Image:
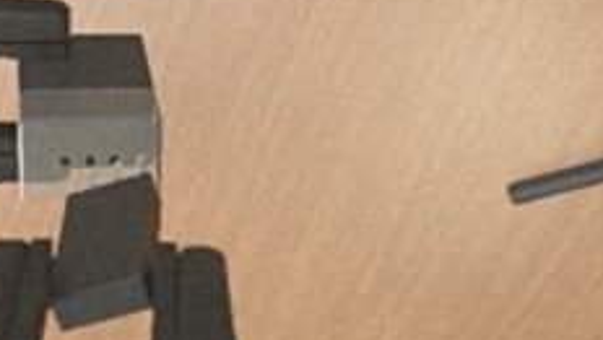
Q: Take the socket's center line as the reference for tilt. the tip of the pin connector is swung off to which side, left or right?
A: right

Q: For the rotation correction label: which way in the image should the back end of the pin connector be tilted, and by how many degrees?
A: Right, 7°

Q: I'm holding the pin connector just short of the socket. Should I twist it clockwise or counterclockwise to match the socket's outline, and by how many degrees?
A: Clockwise, 20 degrees.

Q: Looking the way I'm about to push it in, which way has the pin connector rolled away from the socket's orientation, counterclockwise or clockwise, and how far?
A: Counterclockwise, 20°.

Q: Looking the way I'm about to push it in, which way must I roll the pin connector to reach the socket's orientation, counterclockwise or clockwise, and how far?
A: Clockwise, 20°.

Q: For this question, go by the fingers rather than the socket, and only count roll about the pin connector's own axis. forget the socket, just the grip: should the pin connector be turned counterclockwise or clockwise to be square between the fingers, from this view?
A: clockwise

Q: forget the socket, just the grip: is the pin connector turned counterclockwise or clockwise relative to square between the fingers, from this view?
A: counterclockwise

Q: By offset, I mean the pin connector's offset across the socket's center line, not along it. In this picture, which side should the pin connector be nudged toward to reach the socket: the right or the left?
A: It should be nudged toward the left.
